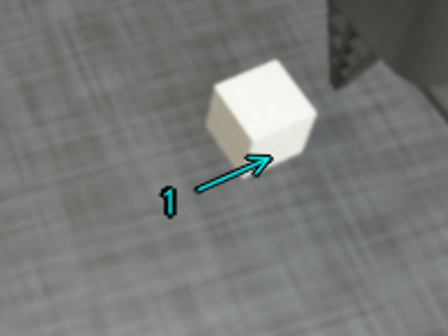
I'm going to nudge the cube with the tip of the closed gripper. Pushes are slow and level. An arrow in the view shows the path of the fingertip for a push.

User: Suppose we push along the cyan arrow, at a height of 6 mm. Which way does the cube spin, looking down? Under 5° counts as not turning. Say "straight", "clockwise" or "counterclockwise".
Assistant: counterclockwise

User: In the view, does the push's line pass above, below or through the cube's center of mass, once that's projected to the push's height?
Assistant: Below it

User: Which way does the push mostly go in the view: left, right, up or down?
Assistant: right

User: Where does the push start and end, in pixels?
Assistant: From (198, 189) to (268, 158)
